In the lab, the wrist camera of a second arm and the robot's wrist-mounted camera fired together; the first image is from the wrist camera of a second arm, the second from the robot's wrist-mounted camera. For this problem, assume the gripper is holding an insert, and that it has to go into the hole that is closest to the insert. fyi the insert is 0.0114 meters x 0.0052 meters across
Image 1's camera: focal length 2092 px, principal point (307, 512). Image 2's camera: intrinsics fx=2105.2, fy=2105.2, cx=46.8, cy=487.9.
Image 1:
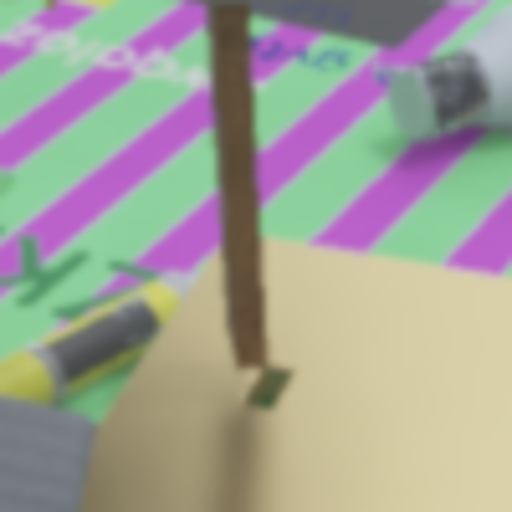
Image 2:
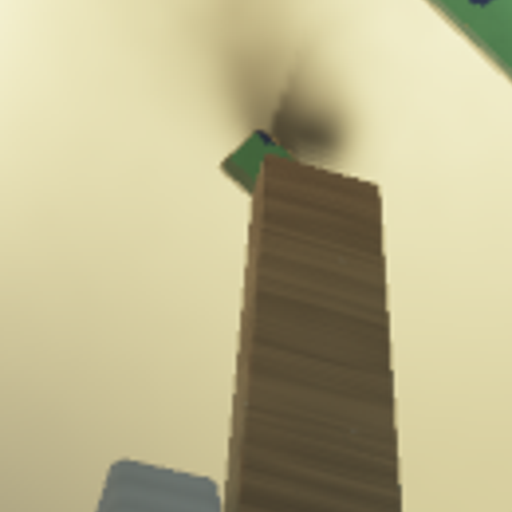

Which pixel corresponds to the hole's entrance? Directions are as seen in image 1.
(267, 386)

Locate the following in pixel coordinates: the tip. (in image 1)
(247, 347)

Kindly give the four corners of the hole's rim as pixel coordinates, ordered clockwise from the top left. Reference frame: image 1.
(262, 365), (294, 370), (272, 409), (240, 403)

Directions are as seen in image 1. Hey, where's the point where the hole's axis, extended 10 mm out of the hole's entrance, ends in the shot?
(267, 335)

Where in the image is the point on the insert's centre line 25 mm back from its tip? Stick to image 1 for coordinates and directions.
(239, 222)

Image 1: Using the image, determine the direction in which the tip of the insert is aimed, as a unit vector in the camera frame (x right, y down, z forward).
[0.03, 0.71, 0.71]

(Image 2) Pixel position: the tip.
(315, 192)

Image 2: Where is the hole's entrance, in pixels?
(281, 185)

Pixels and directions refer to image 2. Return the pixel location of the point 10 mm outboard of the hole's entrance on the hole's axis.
(290, 230)

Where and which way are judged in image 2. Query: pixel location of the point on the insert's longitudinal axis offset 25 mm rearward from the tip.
(314, 292)

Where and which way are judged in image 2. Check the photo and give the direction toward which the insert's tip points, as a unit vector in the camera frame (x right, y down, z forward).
[0.12, -0.46, 0.88]

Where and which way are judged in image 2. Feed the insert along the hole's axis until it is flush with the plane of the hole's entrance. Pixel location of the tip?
(309, 162)

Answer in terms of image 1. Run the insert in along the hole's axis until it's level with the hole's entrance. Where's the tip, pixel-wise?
(247, 382)

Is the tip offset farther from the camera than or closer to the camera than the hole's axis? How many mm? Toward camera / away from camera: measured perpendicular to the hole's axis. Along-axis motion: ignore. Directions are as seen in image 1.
1 mm farther

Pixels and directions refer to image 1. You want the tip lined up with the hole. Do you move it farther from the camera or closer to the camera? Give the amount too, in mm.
1 mm closer

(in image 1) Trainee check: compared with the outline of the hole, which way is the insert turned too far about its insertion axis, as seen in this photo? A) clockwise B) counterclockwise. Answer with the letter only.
B

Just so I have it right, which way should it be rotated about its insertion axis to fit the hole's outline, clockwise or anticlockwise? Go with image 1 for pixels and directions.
Clockwise

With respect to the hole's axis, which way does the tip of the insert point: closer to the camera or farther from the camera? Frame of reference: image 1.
Farther

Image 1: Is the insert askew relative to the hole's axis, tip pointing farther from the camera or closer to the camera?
Farther

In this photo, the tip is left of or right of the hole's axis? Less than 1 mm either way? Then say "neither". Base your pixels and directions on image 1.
Left

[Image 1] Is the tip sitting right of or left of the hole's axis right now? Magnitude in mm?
3 mm left

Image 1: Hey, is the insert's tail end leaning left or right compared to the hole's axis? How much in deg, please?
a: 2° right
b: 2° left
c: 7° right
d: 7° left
b

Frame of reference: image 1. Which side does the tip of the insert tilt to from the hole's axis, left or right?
Right
